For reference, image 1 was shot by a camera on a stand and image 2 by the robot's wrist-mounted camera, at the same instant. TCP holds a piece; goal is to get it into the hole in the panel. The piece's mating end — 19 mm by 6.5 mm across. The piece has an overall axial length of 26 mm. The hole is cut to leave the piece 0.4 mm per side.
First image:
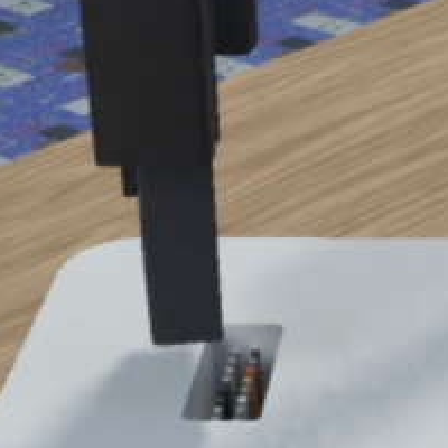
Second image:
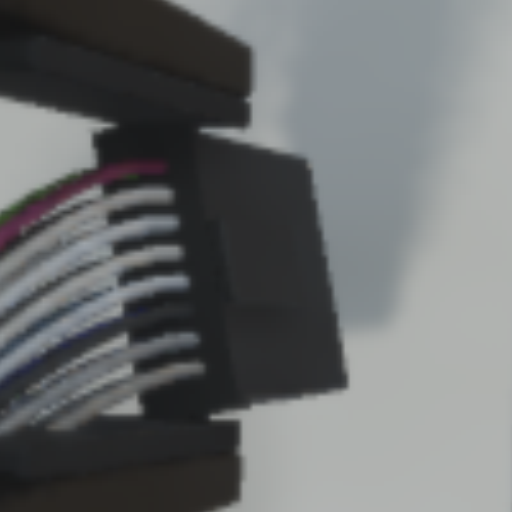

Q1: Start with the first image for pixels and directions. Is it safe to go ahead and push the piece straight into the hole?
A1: Not yet. Roll the piece 12.3 degrees clockwise, as seen from its back end. Shift the piece 0.0045 m right and 0.0008 m to the near side. Then guide it straight in.
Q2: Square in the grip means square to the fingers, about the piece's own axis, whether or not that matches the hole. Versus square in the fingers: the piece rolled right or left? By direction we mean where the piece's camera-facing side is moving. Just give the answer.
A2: Right
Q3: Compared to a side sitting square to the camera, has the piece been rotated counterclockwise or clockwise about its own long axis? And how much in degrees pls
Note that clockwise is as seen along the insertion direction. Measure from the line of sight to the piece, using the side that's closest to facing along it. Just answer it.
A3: 1.7 degrees counterclockwise
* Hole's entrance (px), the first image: (234, 370)
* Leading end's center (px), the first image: (181, 300)
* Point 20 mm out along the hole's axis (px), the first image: (222, 173)
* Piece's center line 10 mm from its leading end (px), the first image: (174, 201)
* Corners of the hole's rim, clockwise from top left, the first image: (211, 323), (284, 323), (259, 421), (180, 420)
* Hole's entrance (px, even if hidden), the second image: (268, 279)
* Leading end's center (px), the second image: (292, 279)
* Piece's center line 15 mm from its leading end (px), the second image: (224, 274)
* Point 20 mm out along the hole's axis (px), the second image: (177, 272)
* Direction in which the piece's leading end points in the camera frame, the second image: [0.13, -0.04, 0.99]
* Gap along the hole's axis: 0.0072 m
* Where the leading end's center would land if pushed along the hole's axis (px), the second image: (320, 282)
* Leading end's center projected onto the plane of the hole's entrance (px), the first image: (186, 369)
